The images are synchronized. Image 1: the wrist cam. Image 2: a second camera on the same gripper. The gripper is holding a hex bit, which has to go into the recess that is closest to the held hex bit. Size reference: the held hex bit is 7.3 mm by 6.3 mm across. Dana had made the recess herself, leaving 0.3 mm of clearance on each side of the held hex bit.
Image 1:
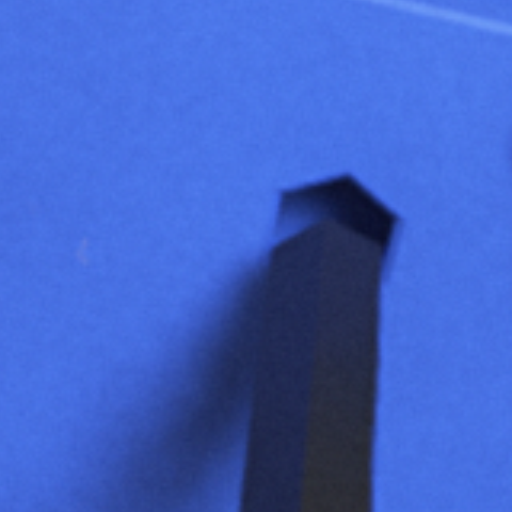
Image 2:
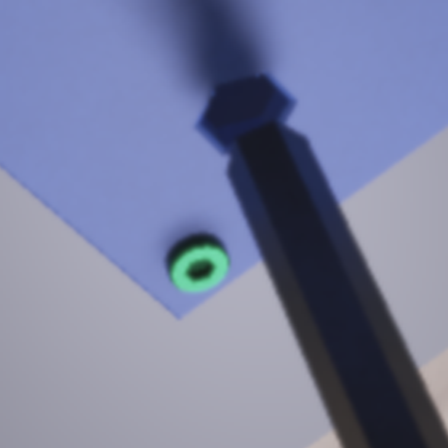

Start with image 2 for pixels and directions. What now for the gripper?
Twist the hex bit 14° clockwise, as seen from its back end. Then guide it straight in.
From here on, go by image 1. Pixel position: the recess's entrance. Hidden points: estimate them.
(331, 240)
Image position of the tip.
(327, 271)
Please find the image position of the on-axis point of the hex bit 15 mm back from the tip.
(317, 401)
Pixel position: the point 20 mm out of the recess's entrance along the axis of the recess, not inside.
(317, 410)
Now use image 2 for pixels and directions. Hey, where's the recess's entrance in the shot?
(245, 114)
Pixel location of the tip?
(264, 150)
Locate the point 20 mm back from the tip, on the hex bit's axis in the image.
(342, 324)
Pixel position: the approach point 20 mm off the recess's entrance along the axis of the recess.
(320, 280)
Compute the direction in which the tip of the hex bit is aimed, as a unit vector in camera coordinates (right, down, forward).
[-0.28, -0.53, 0.80]
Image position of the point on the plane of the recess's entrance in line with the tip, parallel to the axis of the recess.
(248, 115)
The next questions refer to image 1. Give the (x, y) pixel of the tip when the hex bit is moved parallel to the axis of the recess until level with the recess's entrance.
(330, 235)
